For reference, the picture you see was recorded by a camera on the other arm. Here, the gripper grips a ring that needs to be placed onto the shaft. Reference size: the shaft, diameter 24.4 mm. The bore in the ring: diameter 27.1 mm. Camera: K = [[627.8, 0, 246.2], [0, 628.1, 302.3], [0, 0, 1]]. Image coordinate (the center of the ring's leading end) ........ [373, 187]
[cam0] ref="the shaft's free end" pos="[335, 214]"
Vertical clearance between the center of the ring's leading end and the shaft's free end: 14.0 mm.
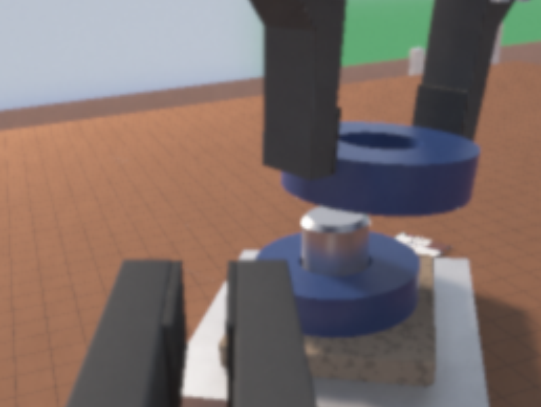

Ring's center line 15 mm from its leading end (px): [379, 141]
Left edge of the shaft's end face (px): [307, 215]
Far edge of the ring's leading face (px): [371, 164]
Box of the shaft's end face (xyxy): [307, 205, 364, 225]
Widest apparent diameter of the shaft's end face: 57 px
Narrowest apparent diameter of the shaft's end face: 20 px
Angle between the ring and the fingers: 0°
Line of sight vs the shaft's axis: 69°
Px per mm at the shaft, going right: 2.8
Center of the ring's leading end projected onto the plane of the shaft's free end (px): [372, 226]
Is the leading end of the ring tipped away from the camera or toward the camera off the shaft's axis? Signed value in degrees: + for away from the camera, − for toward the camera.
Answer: -3
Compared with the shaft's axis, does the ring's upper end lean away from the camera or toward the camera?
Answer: Away
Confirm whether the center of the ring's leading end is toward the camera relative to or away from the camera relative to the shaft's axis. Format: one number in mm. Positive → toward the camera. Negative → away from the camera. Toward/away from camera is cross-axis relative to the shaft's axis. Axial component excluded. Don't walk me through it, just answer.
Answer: 11.6
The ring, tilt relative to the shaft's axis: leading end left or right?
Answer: Left
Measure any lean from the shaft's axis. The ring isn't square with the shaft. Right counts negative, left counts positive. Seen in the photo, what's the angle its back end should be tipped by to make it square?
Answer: 5°
